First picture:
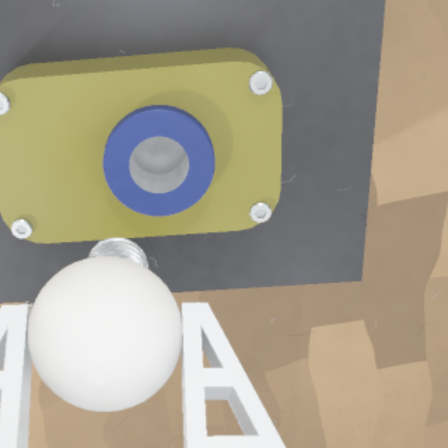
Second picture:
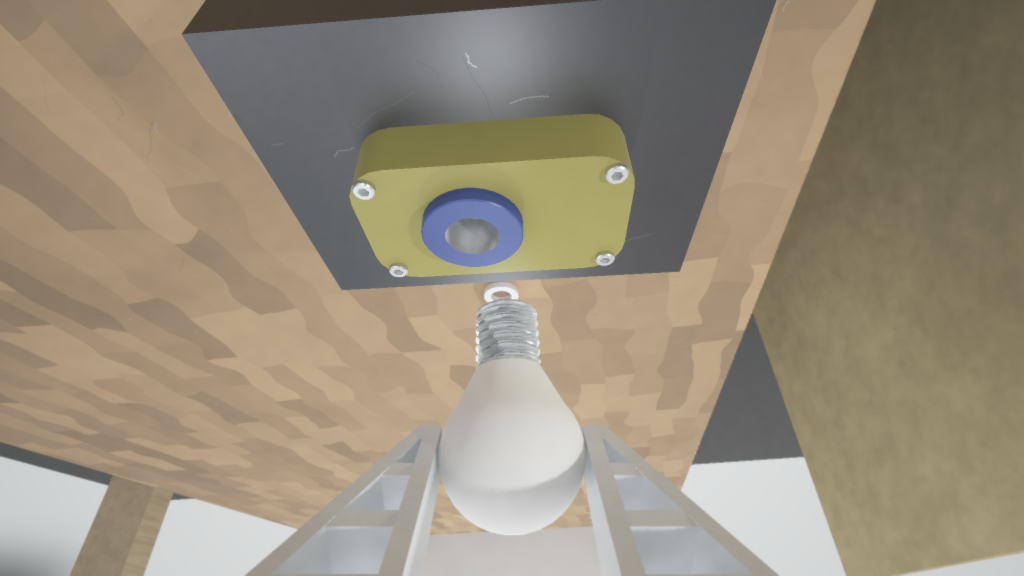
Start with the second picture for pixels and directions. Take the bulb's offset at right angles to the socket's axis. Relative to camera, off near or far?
Near
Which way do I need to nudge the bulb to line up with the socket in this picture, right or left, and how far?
Left, 8.7 mm
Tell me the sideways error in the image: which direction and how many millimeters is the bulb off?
Right, 8.7 mm
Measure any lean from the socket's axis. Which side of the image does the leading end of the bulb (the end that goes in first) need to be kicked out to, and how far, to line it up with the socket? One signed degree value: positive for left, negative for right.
-1.5°
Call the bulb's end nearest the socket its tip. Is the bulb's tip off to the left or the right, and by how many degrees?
The left, 1.5°
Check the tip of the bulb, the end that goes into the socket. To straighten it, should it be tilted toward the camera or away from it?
Away from it
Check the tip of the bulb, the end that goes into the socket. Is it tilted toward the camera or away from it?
Toward the camera
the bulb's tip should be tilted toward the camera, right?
no
